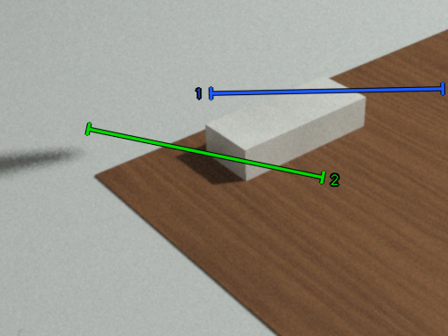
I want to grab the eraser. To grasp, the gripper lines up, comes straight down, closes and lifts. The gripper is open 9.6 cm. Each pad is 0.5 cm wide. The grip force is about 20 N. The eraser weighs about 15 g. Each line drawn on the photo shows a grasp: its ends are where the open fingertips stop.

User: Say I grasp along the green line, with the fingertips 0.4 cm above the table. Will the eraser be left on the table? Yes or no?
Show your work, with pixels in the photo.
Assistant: Open fingertips: (88, 129) and (322, 177)
Way in: clear.
The fingers overlap it by 0.9 cm from their tips.
They meet a corner or a slope.
That's too steep for friction to hold.
Answer: Yes
